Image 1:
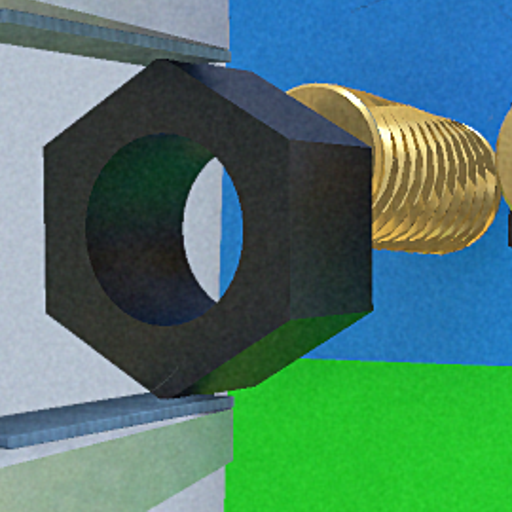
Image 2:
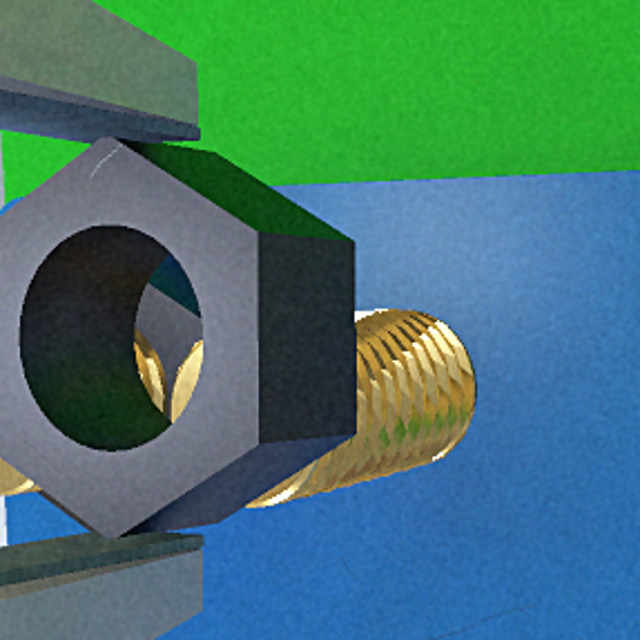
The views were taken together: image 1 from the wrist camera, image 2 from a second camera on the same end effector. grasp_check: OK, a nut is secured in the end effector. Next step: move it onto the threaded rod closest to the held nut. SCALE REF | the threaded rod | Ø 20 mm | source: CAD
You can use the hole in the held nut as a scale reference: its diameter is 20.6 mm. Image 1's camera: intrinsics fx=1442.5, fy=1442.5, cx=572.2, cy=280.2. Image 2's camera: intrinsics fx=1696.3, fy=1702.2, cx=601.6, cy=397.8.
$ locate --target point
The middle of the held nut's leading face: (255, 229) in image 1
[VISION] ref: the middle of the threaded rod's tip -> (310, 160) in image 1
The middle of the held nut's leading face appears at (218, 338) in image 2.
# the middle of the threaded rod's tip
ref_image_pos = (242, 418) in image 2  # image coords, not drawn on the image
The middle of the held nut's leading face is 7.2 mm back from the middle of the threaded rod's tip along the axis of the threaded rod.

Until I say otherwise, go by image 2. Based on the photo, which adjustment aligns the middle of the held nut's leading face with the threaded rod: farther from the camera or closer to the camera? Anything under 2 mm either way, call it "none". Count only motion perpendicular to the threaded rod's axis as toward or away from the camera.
farther
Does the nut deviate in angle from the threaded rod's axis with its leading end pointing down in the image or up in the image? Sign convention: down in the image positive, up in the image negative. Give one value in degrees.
3.6
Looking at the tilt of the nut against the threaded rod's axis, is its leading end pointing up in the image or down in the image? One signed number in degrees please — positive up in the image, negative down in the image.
-3.6
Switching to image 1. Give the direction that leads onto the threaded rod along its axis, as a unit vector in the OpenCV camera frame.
[0.37, 0.03, 0.93]
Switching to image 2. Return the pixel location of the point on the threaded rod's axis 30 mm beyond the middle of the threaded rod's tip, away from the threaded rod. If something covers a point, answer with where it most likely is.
(46, 455)
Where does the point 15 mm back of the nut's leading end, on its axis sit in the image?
(122, 338)
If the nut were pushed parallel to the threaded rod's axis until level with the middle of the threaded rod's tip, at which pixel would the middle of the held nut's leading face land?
(260, 333)
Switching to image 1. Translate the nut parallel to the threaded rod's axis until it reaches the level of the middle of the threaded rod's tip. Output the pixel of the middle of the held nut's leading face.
(289, 233)
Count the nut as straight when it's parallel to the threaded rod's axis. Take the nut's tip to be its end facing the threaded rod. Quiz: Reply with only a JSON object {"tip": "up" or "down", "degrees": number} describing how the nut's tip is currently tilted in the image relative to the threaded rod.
{"tip": "up", "degrees": 3.8}
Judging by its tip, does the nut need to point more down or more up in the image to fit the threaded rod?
down
